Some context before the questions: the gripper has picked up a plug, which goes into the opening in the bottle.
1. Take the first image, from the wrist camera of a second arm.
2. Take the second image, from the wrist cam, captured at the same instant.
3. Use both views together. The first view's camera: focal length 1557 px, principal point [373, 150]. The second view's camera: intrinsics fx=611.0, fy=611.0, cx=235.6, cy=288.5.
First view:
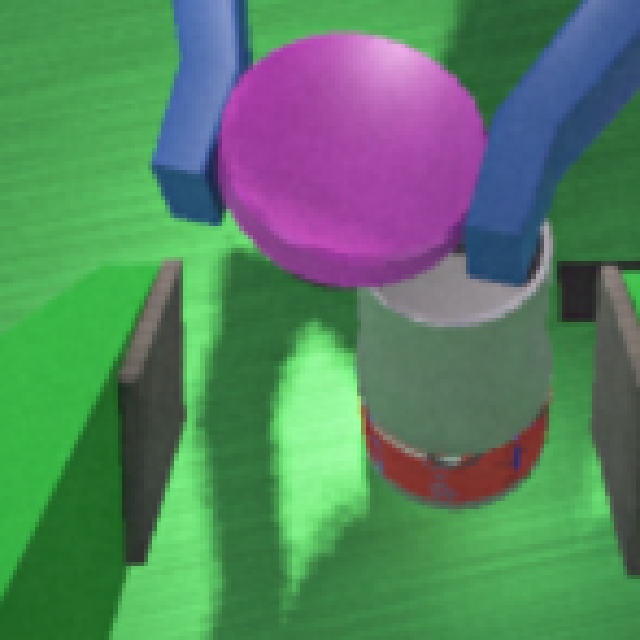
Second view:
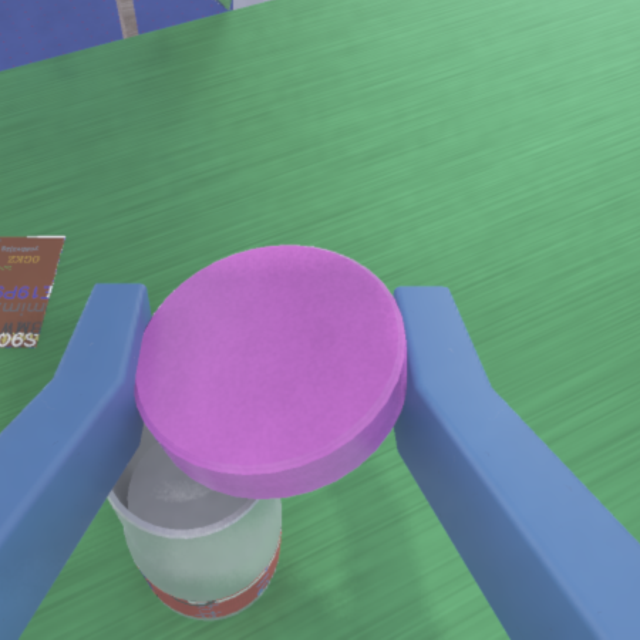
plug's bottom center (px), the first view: [335, 222]
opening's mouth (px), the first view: [452, 241]
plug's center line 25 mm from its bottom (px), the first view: [355, 149]
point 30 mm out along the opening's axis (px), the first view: [451, 136]
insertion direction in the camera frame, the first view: [0.04, 0.63, 0.77]
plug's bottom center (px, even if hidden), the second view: [293, 424]
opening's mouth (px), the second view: [186, 444]
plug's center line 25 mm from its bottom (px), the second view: [265, 351]
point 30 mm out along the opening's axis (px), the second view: [168, 366]
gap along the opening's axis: 3.4 mm
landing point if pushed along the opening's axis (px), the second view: [292, 432]
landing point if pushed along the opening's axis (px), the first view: [336, 233]

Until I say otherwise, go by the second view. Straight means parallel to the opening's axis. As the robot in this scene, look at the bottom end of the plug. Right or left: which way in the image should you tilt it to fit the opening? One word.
left

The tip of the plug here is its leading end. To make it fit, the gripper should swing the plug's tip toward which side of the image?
Left

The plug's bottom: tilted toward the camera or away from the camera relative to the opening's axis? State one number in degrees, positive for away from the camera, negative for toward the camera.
-5

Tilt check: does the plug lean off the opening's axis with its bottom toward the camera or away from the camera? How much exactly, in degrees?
toward, 5°

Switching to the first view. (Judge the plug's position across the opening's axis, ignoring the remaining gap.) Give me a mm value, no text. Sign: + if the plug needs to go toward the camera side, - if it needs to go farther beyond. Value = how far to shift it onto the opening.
3.4

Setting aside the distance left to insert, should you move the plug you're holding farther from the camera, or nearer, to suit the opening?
Nearer
